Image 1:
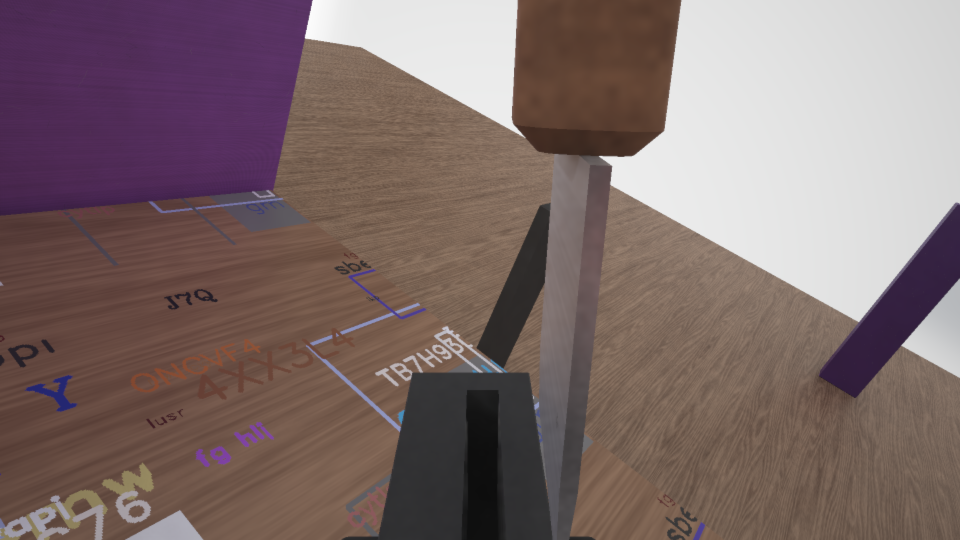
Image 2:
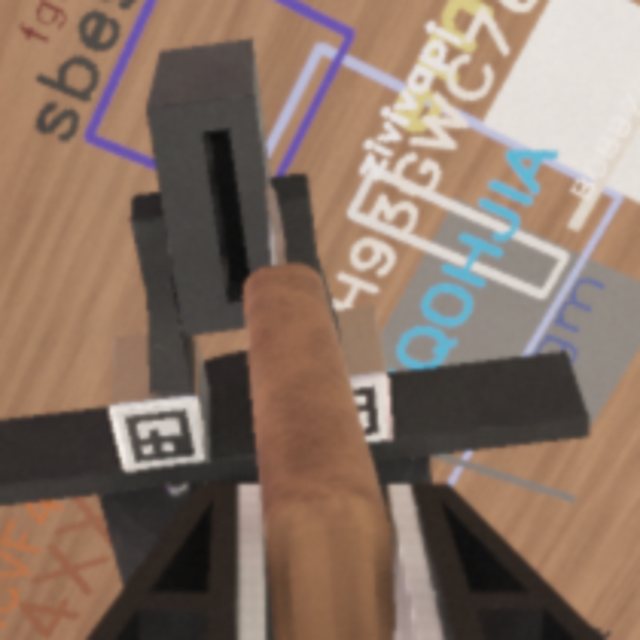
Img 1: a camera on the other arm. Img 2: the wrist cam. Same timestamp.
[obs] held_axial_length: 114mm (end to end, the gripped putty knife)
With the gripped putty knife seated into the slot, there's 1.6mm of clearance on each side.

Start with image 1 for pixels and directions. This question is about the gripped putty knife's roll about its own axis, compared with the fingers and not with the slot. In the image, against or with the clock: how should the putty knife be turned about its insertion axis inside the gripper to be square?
with the clock
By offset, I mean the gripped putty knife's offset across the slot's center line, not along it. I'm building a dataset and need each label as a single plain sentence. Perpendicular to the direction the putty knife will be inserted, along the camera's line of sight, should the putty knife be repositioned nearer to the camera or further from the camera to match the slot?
It should be repositioned further from the camera.
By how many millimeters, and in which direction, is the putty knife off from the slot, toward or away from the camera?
6.3 mm toward the camera
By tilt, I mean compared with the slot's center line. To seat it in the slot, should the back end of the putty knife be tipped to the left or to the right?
left
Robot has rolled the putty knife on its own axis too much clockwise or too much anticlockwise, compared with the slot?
clockwise
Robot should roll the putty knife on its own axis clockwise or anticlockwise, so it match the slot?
anticlockwise
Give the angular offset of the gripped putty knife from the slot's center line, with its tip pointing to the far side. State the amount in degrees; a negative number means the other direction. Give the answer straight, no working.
-4
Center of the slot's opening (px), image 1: [483, 460]
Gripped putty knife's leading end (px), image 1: [548, 470]
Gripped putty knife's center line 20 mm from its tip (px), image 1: [564, 294]
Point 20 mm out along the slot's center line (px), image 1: [483, 310]
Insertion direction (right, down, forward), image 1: [0.00, 0.93, 0.36]
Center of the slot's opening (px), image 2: [228, 218]
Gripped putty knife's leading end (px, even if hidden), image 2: [274, 260]
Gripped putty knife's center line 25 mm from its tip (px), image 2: [282, 306]
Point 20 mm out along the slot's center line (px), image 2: [227, 259]
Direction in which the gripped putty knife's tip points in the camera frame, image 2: [-0.03, -0.39, 0.92]
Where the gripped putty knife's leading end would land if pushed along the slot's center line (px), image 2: [274, 251]
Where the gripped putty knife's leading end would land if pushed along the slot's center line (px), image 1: [547, 502]
